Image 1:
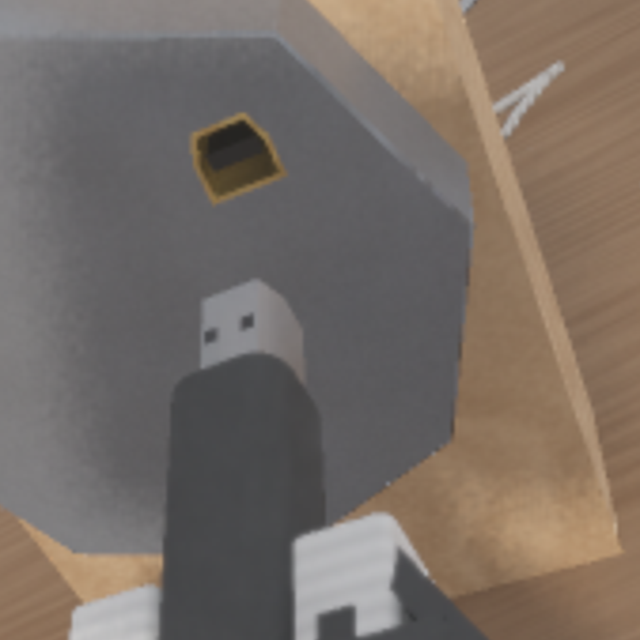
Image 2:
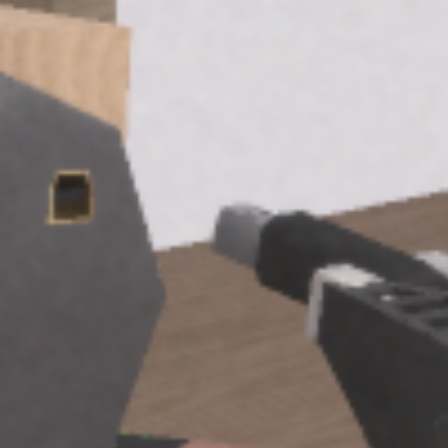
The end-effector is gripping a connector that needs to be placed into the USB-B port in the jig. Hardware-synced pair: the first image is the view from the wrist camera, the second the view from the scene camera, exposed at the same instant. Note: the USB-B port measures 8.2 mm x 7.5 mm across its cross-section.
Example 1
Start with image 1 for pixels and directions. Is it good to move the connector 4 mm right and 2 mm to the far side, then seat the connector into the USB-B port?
Not yet. That move goes the wrong way. Tilt the connector's rear end 4 degrees left and 6 degrees to the near side, pivoting on its tip. Shift the connector 4 mm left and 2 mm to the far side. Then guide it straight in.
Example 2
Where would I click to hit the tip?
(247, 315)
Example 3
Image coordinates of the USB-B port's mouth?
(233, 157)
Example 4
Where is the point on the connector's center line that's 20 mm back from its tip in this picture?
(246, 472)
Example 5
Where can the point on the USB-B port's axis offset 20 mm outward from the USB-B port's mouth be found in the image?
(220, 248)
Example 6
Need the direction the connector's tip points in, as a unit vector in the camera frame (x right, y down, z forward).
[0.00, -0.79, 0.61]
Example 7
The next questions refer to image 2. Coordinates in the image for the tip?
(231, 226)
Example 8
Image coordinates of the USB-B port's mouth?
(71, 196)
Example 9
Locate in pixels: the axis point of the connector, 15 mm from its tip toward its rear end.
(295, 253)
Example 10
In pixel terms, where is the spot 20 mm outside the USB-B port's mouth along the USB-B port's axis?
(148, 214)
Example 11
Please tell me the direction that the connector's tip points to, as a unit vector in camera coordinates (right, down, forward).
[-0.67, -0.25, 0.70]
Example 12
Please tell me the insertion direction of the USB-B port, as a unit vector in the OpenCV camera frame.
[-0.67, -0.12, 0.73]
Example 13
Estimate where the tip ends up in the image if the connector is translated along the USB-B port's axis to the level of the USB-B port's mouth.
(91, 193)
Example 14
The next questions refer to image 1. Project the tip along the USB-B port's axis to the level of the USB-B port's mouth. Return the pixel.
(267, 141)
